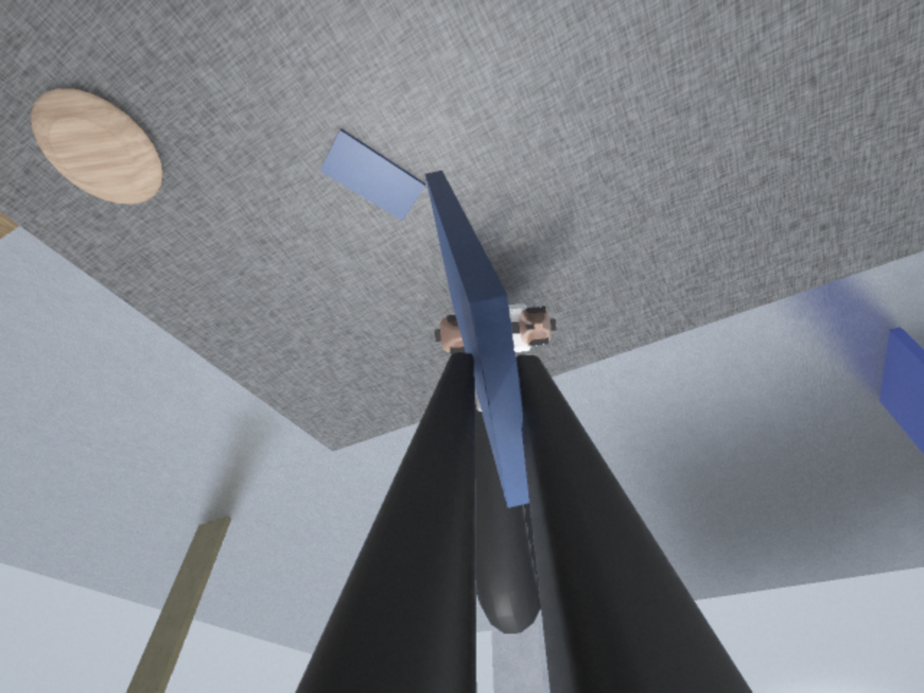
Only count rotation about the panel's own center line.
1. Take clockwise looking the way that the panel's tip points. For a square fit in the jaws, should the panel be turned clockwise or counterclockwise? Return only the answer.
clockwise
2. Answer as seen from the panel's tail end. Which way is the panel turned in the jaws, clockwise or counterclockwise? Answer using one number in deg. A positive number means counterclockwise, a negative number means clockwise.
12
